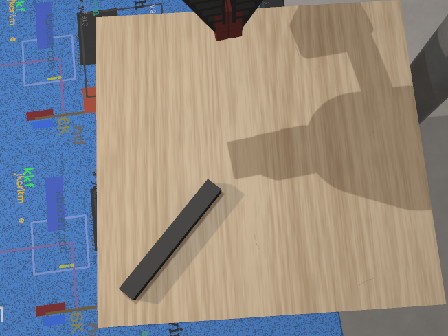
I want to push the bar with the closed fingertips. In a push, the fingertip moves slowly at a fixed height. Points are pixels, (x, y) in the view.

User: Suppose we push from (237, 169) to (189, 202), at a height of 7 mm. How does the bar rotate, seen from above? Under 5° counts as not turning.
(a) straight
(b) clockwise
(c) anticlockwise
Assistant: c
